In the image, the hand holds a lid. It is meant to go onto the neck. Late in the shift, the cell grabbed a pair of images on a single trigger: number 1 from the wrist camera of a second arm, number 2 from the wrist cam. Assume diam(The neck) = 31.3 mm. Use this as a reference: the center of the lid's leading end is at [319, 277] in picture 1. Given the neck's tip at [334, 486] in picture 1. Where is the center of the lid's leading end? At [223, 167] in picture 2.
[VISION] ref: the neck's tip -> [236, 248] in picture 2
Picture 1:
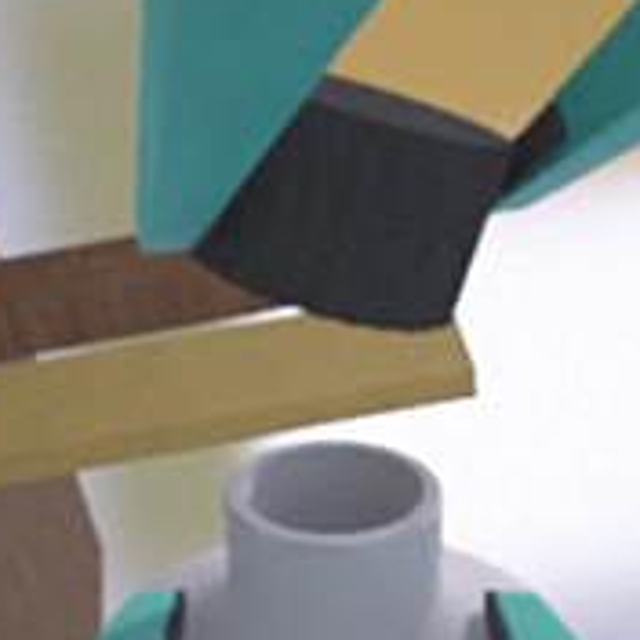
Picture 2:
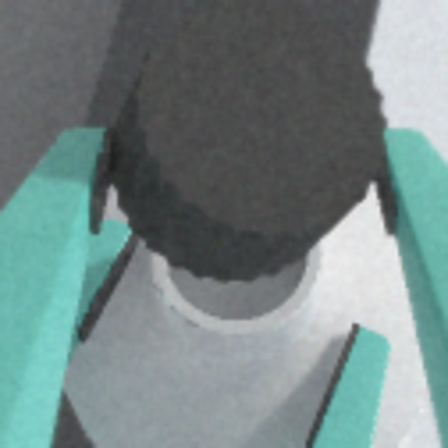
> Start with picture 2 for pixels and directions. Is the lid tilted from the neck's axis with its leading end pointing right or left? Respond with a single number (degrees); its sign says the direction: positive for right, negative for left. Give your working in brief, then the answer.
Leading end at [223, 167]
20 mm back along its center line: [257, 118]
If it were straight, that would be at [216, 109]
The difference has a component of 40.0 px right
At about 6.96 px/mm, that's 40.0 / 6.96 = 5.7 mm
Its rear end leans asin(5.7 / 20) = 17° that way, so its leading end points left
=> -17

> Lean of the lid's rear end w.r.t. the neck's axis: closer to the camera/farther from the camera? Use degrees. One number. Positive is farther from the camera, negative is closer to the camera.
-5
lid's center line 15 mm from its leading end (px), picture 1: [352, 166]
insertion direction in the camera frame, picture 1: [0.02, 0.90, 0.44]
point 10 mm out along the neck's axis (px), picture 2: [233, 228]
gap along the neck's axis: 30.7 mm
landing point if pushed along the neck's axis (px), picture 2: [231, 237]
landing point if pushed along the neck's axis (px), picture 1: [322, 481]

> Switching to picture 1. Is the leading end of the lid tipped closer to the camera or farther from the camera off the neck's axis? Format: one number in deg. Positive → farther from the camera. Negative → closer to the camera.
-4

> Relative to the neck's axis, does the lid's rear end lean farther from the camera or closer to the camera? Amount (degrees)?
4 deg farther

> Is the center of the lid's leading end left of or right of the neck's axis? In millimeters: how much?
1.6 mm left
